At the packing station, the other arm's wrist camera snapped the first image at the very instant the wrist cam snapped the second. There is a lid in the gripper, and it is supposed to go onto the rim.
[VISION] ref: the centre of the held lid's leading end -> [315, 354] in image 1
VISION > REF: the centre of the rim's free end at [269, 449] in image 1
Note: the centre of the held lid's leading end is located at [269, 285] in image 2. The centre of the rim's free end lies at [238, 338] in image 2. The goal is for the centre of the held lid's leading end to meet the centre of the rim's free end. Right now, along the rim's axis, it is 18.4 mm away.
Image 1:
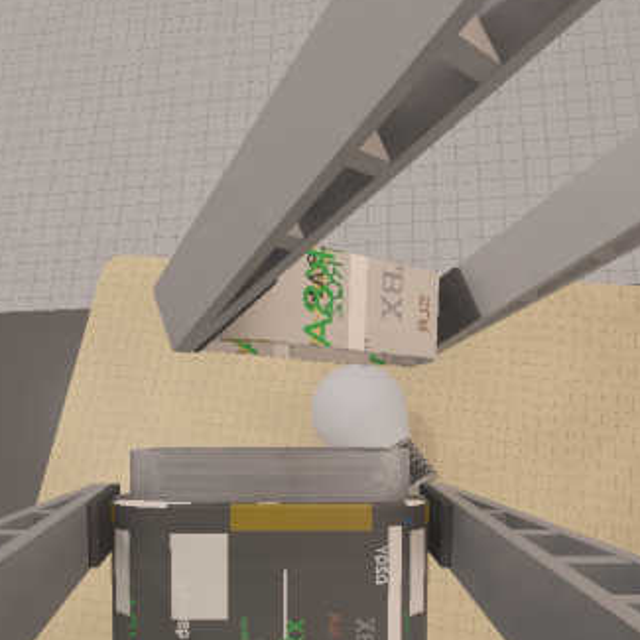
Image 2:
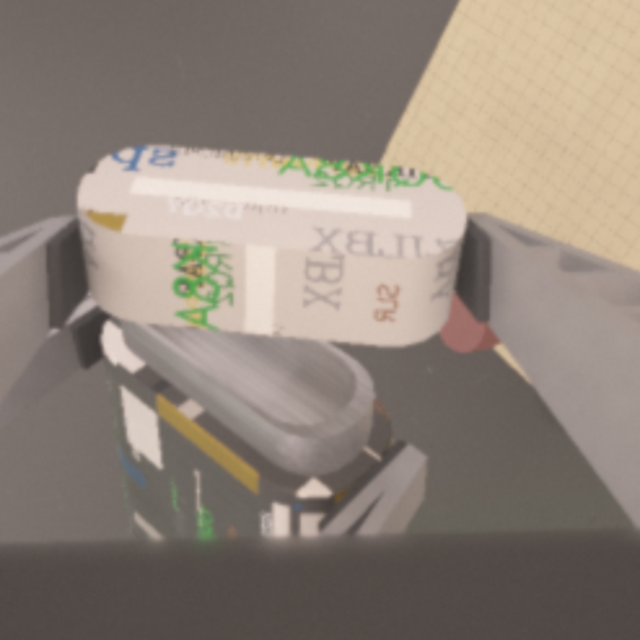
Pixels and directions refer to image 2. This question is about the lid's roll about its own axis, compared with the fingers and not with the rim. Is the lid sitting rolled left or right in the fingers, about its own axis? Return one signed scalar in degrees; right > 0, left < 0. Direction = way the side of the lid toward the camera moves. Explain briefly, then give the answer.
Across its leading end, its midline runs from [92, 268] to [449, 301]
Square in the fingers, that would run from [88, 283] to [447, 286]
So it's rolled about 7° left
Answer: -7
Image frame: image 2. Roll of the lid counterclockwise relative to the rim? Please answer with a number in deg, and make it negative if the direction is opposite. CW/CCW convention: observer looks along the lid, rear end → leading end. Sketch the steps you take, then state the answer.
Across its leading end, its midline runs from [92, 268] to [449, 301]
Matched to the rim, that would run from [152, 207] to [412, 379]
So it's rolled about 37° counterclockwise
Answer: 37
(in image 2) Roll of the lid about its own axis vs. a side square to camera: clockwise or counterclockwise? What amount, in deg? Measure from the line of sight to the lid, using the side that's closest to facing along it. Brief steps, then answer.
Across its leading end, its midline runs from [92, 268] to [449, 301]
Square to the camera, that would run from [88, 280] to [447, 289]
So it's rolled about 6° clockwise
Answer: Clockwise, 6 deg
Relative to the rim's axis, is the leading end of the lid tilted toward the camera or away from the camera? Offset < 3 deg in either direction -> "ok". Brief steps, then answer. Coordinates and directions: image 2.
If it were straight, the lid would be seen about 49° from end-on
It's seen about 48° from end-on
Its rear end leans 49 - 48 = 1° toward the camera, so its leading end points away from the camera
Answer: ok
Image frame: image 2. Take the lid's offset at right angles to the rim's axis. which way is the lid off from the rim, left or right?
right
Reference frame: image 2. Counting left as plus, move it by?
5.3 mm
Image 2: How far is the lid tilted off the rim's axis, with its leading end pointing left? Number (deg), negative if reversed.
1
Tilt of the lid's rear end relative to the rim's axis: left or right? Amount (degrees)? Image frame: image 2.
Right, 1 deg
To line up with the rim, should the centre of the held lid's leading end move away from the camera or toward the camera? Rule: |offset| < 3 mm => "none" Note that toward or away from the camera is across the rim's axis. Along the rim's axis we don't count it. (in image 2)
Away
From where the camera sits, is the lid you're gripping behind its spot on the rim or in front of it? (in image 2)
In front
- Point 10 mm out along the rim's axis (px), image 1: [269, 398]
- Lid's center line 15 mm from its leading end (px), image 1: [317, 276]
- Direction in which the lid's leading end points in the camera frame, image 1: [-0.02, 1.00, 0.06]
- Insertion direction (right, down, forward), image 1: [0.00, 1.00, 0.07]
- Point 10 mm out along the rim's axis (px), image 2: [237, 295]
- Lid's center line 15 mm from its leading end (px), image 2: [271, 209]
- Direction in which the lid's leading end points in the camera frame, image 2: [-0.04, 0.81, 0.59]
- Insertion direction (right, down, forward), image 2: [-0.02, 0.82, 0.58]
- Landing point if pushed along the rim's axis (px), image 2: [269, 367]
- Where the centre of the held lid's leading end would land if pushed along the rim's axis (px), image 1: [315, 449]
